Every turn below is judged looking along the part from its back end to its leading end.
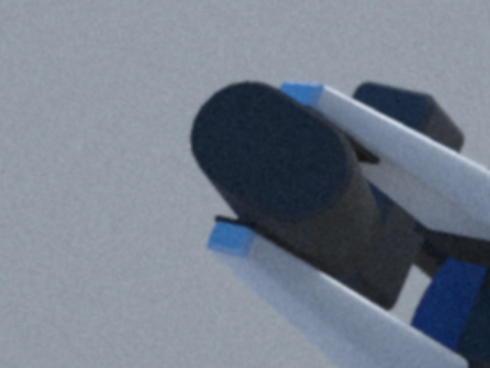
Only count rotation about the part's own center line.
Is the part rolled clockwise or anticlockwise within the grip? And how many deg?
anticlockwise, 12 degrees
